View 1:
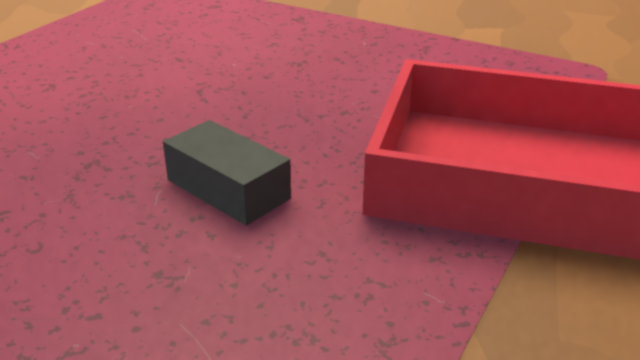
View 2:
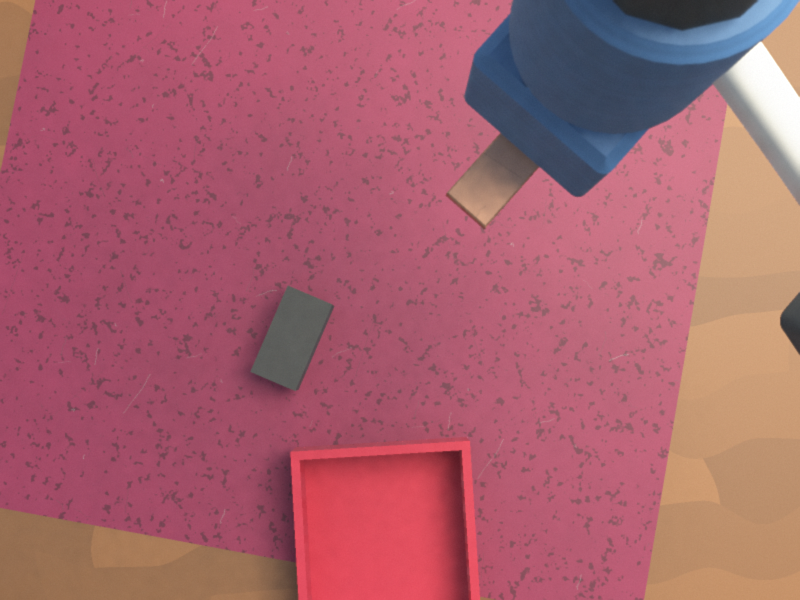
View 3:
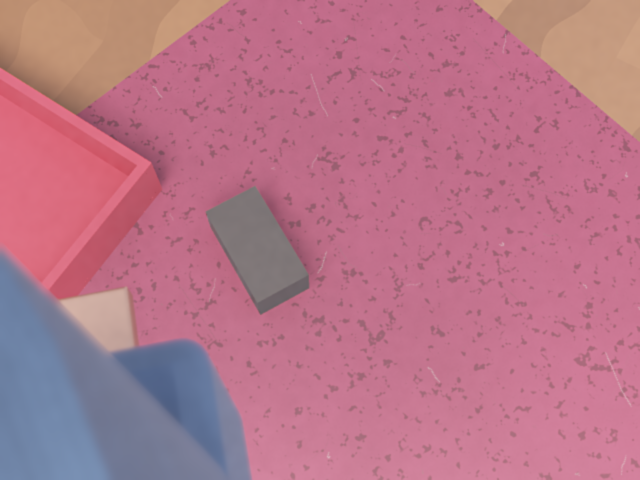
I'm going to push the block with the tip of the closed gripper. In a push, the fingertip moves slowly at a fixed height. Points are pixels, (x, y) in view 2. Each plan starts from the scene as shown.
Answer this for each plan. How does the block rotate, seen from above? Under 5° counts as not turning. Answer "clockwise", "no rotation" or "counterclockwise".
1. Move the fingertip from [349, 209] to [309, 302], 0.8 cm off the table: no rotation
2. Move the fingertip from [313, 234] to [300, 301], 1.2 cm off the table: no rotation
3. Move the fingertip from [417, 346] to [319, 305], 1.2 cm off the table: counterclockwise
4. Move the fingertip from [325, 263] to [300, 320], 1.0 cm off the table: no rotation
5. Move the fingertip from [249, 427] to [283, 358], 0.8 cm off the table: no rotation
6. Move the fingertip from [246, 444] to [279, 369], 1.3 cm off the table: no rotation
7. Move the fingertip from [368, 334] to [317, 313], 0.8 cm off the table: counterclockwise
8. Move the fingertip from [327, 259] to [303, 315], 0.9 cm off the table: no rotation
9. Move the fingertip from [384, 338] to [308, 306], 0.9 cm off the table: counterclockwise
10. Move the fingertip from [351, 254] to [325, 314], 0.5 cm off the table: clockwise
